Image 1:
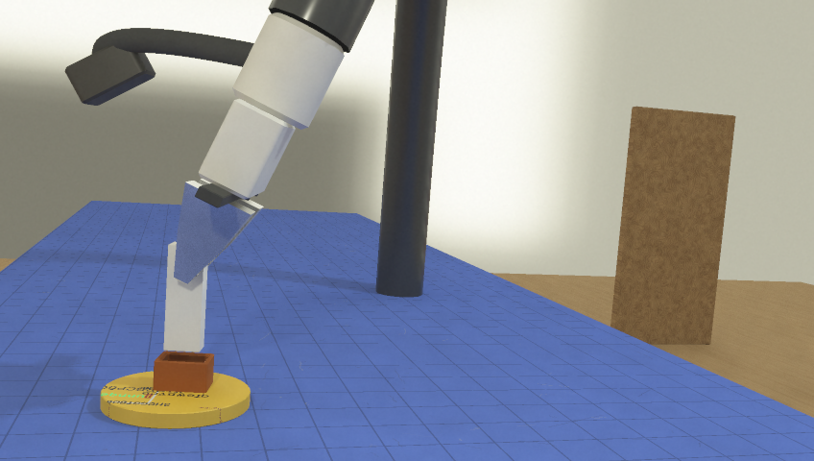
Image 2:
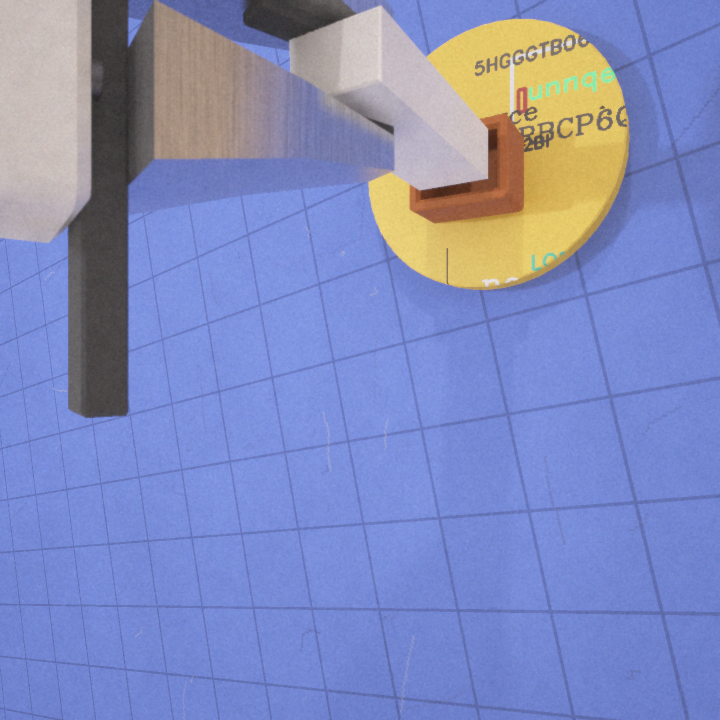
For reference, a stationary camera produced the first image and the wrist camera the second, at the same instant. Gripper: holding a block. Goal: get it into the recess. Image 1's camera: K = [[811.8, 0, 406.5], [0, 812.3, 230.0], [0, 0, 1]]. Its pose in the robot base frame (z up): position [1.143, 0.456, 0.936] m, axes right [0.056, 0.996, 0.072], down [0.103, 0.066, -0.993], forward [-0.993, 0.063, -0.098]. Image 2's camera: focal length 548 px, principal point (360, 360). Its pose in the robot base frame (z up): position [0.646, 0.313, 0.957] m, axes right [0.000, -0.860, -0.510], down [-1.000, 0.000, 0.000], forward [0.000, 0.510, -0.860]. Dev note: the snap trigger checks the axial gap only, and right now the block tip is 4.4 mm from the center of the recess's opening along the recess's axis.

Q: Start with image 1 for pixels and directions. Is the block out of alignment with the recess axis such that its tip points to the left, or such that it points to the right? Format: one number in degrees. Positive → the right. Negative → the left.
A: -0.1
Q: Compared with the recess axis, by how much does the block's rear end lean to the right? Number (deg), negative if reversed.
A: 0.1
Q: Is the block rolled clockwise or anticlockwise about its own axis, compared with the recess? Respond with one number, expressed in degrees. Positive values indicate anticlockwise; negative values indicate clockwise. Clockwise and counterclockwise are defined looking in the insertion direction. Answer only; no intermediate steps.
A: 0.0
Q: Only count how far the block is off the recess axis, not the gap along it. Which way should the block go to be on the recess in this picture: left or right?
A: right
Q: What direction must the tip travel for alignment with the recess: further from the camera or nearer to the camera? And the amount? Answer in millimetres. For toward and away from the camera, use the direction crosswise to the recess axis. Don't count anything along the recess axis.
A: nearer, 0.9 mm
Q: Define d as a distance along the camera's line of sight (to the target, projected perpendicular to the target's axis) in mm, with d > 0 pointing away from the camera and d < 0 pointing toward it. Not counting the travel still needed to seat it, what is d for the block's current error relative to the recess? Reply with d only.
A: 0.9
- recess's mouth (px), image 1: (184, 357)
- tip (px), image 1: (183, 349)
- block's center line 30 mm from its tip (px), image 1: (186, 295)
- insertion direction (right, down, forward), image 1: [-0.07, 0.99, 0.10]
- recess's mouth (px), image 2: (456, 164)
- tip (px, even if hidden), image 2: (453, 161)
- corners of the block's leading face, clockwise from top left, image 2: (421, 145), (486, 131), (486, 177), (421, 189)
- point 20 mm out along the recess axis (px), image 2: (426, 139)
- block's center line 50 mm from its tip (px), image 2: (356, 79)
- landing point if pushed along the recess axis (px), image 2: (459, 166)
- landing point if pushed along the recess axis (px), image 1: (183, 356)
